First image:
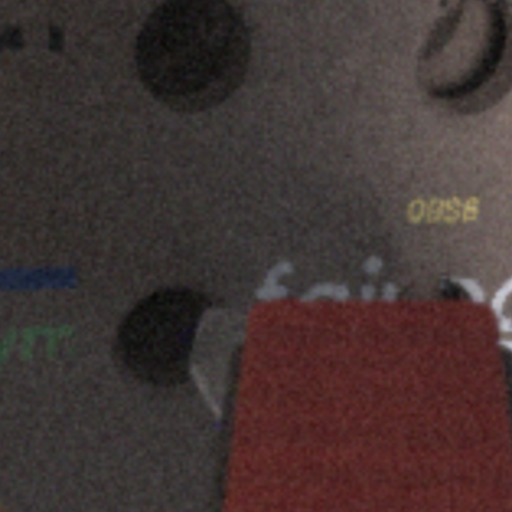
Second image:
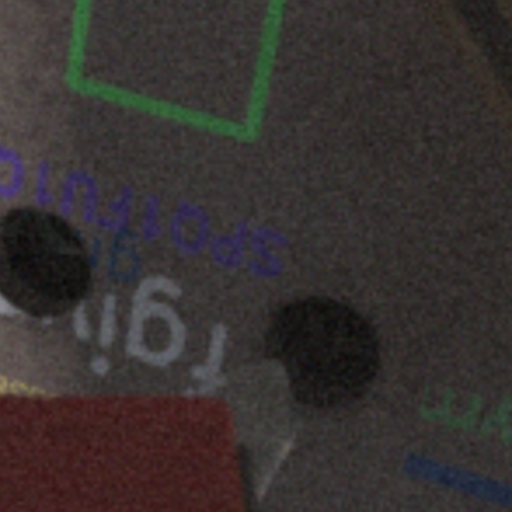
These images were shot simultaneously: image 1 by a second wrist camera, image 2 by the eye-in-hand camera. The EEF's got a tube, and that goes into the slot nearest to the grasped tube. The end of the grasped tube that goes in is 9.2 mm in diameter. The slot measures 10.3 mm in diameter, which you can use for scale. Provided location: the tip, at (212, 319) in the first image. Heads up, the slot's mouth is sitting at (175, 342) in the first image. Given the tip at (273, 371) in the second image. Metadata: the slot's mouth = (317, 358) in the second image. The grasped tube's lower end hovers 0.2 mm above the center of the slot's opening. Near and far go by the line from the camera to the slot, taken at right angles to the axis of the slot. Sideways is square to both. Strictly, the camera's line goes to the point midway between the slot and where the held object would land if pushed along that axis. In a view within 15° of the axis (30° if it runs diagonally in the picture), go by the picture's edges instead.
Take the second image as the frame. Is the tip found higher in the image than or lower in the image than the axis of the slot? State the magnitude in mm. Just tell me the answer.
lower, 1.8 mm

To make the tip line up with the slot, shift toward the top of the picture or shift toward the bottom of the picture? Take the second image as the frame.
up
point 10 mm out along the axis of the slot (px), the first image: (206, 394)
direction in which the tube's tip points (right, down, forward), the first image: [-0.37, -0.54, 0.75]
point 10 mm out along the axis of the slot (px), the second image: (283, 410)
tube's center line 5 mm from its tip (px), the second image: (255, 399)
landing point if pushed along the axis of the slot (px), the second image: (274, 370)
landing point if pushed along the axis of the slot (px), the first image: (212, 318)
